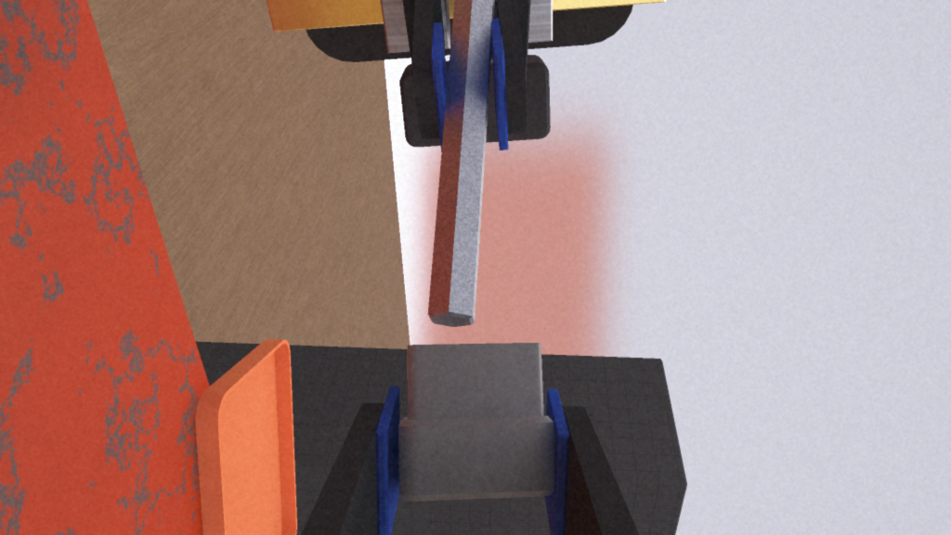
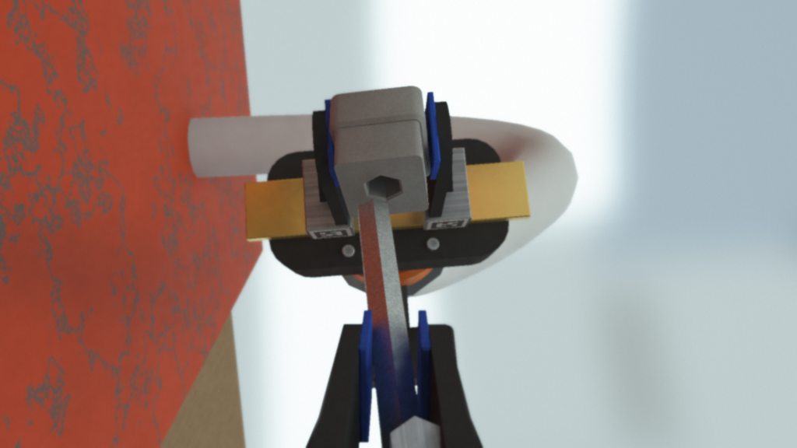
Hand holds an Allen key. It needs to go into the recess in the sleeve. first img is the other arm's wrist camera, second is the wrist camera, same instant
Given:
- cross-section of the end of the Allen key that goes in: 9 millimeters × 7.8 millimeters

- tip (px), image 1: [451, 321]
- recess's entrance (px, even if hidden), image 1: [469, 348]
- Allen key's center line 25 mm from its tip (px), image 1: [460, 191]
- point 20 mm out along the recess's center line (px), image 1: [466, 238]
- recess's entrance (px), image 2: [383, 188]
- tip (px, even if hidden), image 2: [372, 209]
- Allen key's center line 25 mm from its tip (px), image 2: [382, 285]
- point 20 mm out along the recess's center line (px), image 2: [385, 253]
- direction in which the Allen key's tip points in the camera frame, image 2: [-0.12, -0.72, 0.68]
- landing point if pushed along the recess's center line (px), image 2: [372, 195]
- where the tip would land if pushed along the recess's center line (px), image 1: [451, 348]
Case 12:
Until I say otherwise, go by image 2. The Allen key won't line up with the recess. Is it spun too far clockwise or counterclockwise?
It's spun 10° too far clockwise.
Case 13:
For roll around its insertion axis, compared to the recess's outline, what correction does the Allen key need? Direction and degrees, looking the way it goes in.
Counterclockwise 10°
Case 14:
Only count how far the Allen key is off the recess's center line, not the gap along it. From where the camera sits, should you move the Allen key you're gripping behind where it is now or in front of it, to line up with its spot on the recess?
In front
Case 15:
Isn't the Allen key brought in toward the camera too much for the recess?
No
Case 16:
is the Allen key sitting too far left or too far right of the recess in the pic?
too far left
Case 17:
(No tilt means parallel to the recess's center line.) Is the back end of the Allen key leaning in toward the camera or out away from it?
toward
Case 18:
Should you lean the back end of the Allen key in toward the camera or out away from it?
away
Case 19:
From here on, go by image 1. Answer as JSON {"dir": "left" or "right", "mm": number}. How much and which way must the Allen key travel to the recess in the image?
{"dir": "right", "mm": 3.1}
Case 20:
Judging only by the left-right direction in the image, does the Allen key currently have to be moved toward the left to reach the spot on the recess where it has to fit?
No
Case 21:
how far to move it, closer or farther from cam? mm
farther, 2.7 mm
